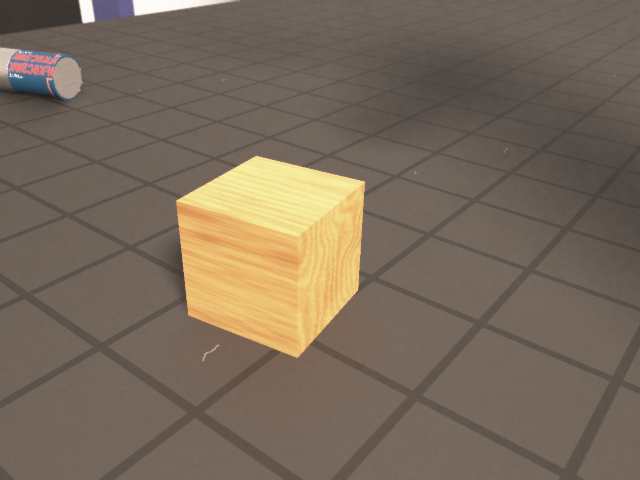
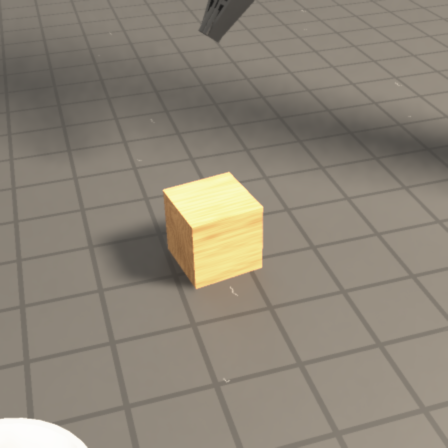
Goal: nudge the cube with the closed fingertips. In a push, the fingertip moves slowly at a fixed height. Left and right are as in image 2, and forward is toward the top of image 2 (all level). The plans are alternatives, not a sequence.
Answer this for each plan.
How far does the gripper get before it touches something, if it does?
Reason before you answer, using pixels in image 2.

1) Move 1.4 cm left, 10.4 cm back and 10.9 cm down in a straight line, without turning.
Path of the gripper's tip: [208, 36] to [190, 250]
Height above the table: 11.4 cm to 0.5 cm
After 10.8 cm, a finger hits the cube at [223, 174].
Answer: About 10.8 cm

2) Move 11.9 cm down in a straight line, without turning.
Path of the gripper's tip: [208, 36] to [213, 182]
Height above the table: 11.4 cm to -0.5 cm
After 11.2 cm, a finger hits the table at [221, 178].
Answer: About 11.2 cm

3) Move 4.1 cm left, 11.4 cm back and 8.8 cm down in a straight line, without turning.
Path of the gripper's tip: [208, 36] to [145, 236]
Height above the table: 11.4 cm to 2.6 cm
After 11.6 cm, a finger hits the cube at [175, 187].
Answer: About 11.6 cm
